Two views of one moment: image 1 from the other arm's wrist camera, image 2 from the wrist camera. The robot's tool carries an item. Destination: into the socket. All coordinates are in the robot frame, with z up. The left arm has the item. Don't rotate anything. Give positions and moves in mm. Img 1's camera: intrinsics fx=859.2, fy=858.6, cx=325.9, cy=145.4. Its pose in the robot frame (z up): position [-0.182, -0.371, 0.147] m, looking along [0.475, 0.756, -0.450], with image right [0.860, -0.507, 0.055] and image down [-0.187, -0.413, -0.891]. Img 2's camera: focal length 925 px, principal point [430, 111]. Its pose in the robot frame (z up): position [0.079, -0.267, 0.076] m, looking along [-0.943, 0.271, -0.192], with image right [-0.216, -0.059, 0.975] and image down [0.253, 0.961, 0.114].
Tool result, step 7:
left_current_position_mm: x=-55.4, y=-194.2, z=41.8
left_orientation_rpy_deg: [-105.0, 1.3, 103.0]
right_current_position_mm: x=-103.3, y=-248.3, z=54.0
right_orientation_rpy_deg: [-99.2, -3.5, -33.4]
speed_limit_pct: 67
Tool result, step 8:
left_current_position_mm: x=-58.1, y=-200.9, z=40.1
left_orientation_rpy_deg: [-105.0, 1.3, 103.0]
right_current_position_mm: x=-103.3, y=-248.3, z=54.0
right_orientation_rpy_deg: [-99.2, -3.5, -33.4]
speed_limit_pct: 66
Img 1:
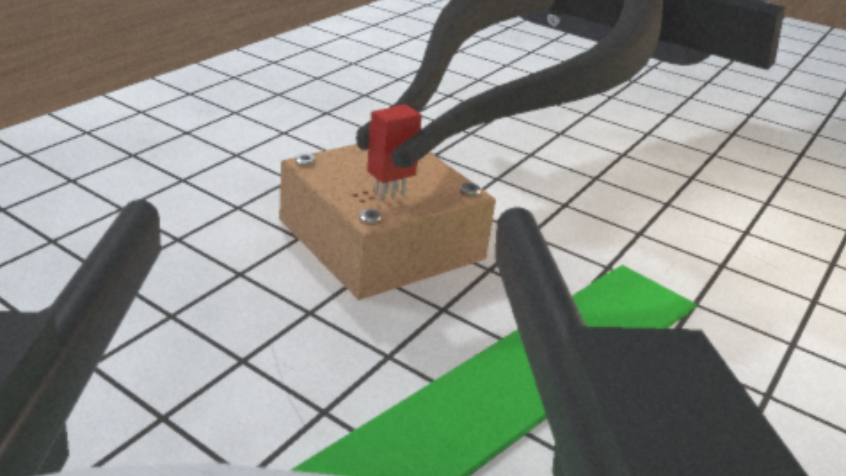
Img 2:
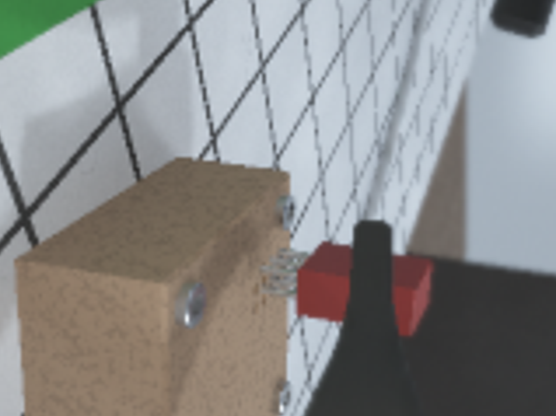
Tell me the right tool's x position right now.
-103.3 mm
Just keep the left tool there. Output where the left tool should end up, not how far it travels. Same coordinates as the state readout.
x=-58.1, y=-200.9, z=40.1
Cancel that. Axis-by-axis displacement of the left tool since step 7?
x=-2.7, y=-6.7, z=-1.7
